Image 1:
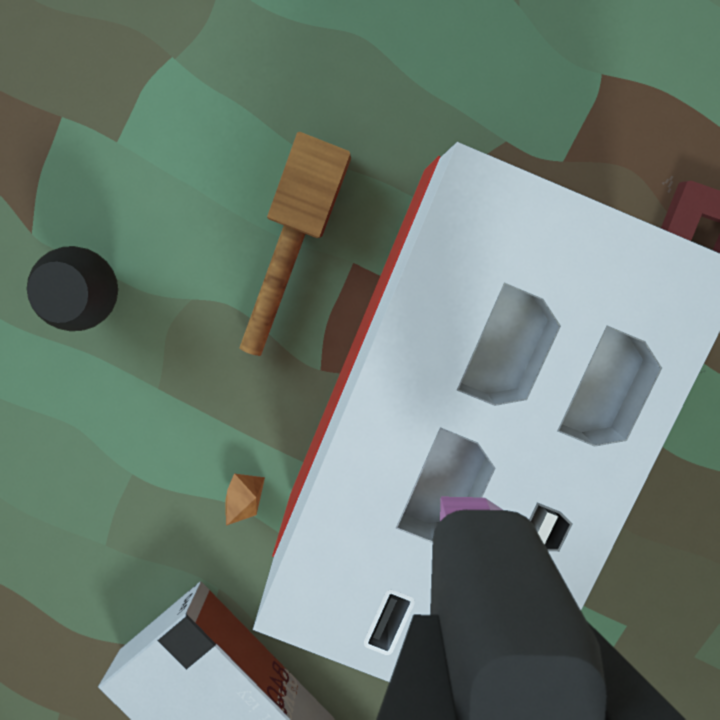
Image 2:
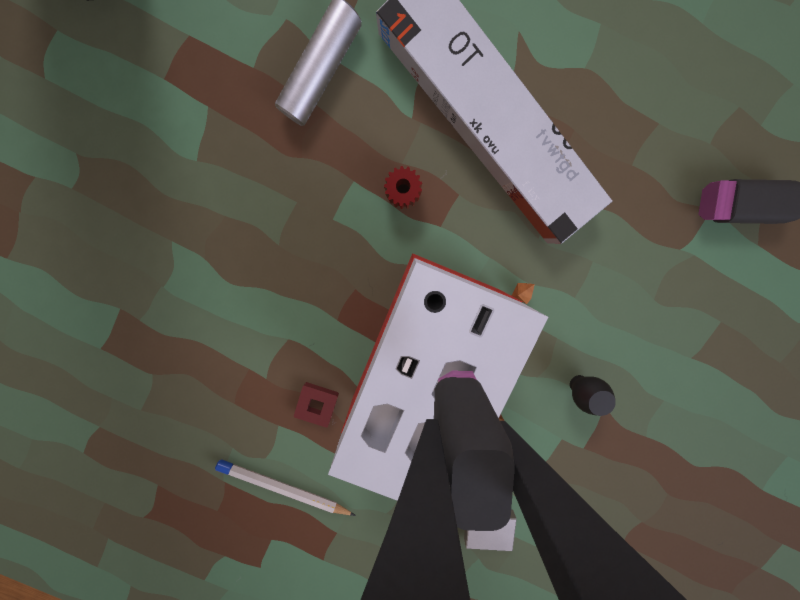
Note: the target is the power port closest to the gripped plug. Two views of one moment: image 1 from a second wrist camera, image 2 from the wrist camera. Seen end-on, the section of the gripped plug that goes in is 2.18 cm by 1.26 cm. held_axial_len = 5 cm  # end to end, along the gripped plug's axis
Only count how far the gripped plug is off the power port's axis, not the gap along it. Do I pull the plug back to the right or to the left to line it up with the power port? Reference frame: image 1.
left

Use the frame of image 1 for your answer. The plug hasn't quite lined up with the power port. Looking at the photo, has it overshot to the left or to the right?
It has overshot to the right.

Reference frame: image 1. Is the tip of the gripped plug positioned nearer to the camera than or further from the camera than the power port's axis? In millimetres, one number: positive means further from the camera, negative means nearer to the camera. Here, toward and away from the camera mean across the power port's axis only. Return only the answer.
+4.5

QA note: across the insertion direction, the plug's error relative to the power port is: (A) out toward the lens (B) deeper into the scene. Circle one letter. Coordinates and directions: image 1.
B

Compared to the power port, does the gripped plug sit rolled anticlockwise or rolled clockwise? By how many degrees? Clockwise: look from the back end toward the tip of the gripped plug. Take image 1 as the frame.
21° anticlockwise

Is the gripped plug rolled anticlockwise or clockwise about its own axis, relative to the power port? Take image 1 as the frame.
Anticlockwise

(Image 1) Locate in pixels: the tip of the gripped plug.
(474, 557)

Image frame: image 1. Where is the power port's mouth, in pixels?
(448, 490)

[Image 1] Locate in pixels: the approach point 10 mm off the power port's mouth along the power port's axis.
(453, 508)

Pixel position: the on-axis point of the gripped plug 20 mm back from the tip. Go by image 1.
(492, 613)

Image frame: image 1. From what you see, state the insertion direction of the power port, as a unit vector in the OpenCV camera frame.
[0.01, -0.17, 0.99]

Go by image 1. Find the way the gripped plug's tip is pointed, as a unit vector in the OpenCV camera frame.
[0.01, -0.16, 0.99]

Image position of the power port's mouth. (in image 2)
(452, 384)

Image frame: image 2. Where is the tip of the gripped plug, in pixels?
(454, 398)

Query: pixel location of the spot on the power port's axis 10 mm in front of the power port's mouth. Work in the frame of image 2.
(455, 393)

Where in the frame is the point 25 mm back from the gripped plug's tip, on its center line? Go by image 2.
(464, 434)

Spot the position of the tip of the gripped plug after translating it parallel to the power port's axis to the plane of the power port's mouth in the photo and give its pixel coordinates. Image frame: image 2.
(447, 375)

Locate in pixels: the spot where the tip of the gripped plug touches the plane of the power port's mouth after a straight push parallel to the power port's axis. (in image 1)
(459, 509)
